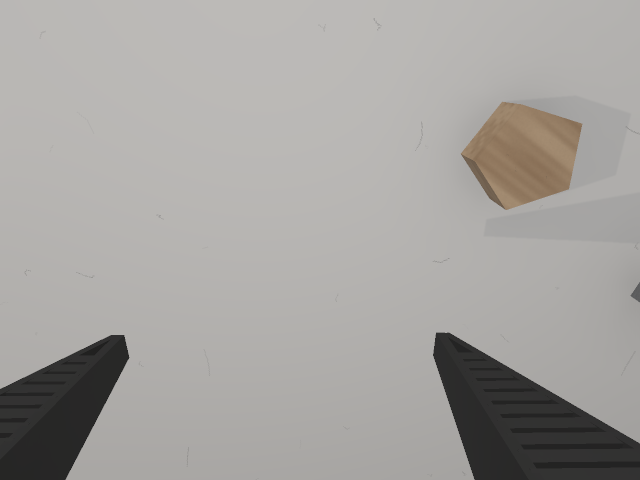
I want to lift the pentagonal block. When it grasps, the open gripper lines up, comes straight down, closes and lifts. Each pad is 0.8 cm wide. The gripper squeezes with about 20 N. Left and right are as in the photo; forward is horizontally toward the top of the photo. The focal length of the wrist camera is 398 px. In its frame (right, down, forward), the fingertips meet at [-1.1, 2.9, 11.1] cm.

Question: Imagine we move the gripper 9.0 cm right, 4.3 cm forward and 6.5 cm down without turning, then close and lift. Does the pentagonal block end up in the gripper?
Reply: Yes
